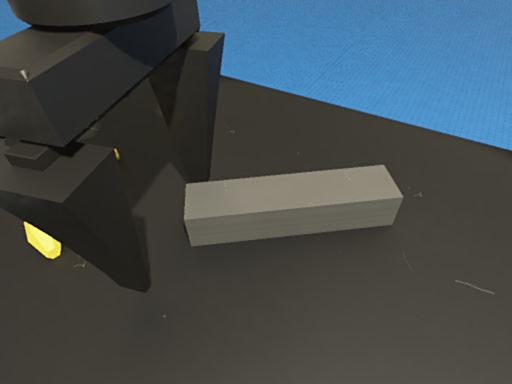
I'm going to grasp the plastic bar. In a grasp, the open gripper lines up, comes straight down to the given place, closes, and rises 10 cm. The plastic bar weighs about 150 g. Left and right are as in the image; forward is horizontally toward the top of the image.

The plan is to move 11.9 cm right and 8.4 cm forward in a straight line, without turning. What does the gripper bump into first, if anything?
The plastic bar
